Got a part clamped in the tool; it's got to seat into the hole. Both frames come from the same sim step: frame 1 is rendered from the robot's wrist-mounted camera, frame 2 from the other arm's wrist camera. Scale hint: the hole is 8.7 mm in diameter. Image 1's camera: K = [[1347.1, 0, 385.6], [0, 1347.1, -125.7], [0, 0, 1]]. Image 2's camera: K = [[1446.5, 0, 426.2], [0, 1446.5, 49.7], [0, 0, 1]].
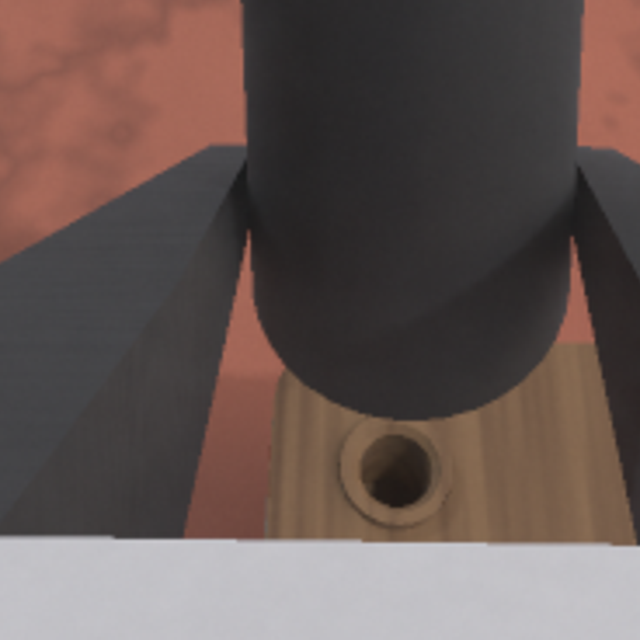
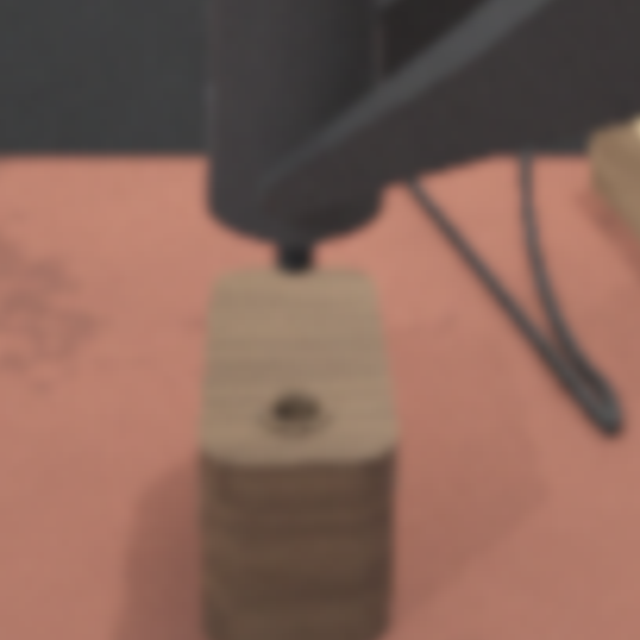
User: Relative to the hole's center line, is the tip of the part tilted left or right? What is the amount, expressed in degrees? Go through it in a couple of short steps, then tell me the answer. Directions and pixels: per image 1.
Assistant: Tip at x=410, y=336
30 mm back along its center line: x=411, y=161
If it were straight, that would be at x=444, y=162
The difference has a component of 32.7 px left
At about 11.29 px/mm, that's 32.7 / 11.29 = 2.9 mm
Its top leans asin(2.9 / 30) = 6° that way, so its tip points right
Final answer: 6 degrees right
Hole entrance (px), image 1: x=396, y=466
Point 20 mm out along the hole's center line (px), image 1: x=414, y=383
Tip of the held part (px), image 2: x=295, y=264
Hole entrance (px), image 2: x=295, y=408
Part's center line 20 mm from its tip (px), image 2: x=296, y=162
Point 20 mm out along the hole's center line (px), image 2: x=296, y=309
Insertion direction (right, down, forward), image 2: [-0.03, 0.95, 0.31]
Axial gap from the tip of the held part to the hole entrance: 29.6 mm
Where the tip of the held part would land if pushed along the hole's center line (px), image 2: x=295, y=412
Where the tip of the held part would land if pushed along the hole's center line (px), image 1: x=385, y=465
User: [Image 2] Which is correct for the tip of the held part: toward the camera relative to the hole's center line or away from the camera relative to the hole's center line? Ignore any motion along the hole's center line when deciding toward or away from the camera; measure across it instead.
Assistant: Toward
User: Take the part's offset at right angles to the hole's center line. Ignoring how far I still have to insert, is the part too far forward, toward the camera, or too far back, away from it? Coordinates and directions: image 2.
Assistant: It's too far forward.
